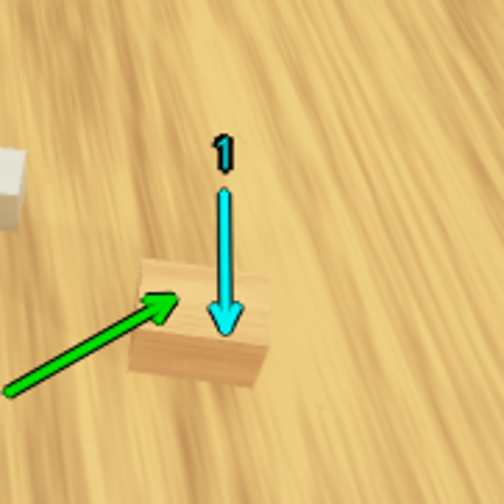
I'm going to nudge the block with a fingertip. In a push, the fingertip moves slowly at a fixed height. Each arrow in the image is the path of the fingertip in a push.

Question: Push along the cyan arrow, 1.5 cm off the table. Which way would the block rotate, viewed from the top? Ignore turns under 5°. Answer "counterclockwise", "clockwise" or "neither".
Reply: clockwise
